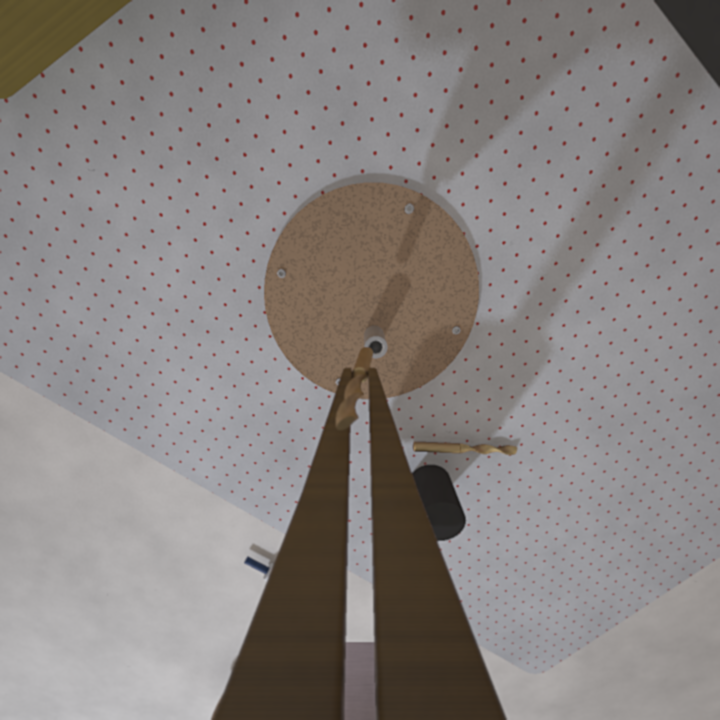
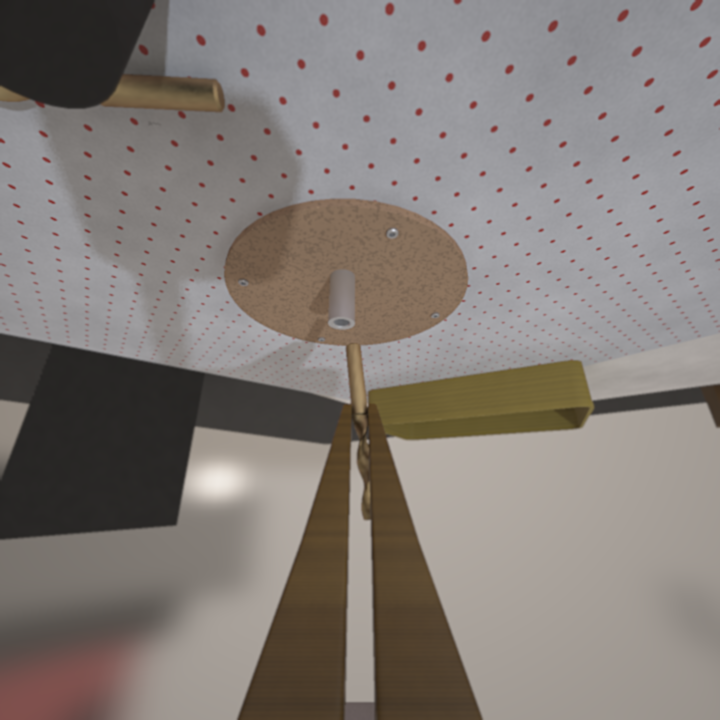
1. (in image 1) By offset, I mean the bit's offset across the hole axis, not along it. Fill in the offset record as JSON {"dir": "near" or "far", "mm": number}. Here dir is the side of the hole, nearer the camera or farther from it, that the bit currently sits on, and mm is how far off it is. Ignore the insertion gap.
{"dir": "near", "mm": 1}
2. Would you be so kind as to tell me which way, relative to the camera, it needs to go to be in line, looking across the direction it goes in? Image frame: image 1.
Away from the camera
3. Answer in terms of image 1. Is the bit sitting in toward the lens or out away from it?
in
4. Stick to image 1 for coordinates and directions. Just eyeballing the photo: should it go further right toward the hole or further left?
It should go further right.
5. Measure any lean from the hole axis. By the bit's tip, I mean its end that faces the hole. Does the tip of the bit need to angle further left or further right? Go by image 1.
Further left
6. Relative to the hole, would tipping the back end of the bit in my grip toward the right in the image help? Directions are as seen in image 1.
Yes
